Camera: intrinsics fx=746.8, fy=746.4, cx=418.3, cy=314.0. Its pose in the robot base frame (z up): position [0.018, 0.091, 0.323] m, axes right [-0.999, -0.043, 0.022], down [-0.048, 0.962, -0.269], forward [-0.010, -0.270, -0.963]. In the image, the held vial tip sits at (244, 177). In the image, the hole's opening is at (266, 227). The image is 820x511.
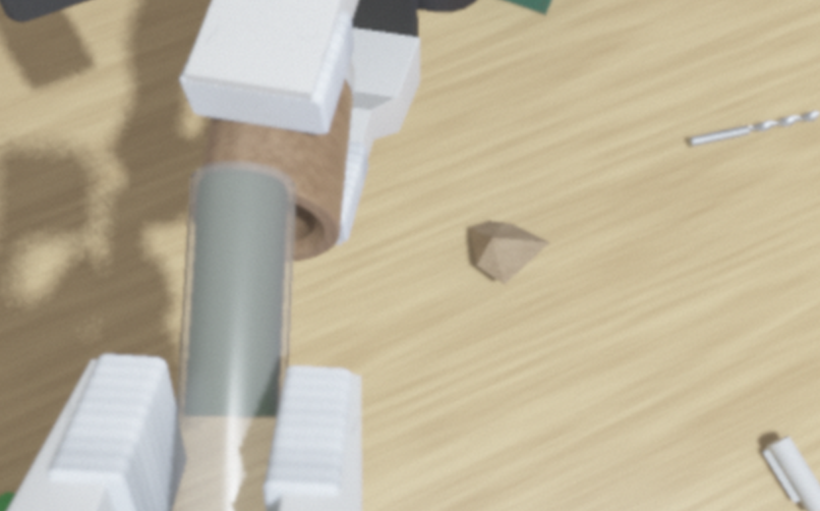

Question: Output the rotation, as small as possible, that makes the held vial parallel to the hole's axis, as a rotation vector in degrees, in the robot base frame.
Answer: [16, 0, -2]
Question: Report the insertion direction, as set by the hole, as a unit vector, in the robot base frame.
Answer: [0.00, -0.99, -0.16]
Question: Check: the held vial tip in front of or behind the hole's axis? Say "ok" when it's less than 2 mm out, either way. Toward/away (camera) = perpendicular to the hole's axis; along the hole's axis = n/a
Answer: in front
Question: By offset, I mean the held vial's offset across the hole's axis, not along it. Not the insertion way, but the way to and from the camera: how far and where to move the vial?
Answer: 17 mm farther from the camera
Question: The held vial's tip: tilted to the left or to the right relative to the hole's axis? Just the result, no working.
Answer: left
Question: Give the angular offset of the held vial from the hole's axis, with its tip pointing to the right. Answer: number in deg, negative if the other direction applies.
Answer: -5.8
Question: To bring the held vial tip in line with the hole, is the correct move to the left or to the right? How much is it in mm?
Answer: 5 mm right
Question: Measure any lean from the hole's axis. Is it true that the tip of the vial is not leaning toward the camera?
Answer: No
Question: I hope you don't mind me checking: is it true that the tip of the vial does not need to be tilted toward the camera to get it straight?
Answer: Yes
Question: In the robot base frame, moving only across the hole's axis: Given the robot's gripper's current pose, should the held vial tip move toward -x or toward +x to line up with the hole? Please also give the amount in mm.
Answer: 0 mm
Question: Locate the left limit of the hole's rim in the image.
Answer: (217, 218)
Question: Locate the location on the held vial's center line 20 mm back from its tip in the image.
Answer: (237, 309)
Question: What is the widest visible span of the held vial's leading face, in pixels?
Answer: 95
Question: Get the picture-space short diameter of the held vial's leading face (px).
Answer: 30
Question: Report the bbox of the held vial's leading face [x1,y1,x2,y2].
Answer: [196, 161, 291, 192]
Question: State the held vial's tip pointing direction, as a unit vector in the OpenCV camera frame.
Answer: [0.01, -0.99, 0.15]
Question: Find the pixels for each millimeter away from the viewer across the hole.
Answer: 2.9
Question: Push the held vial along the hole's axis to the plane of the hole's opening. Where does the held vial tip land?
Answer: (246, 166)
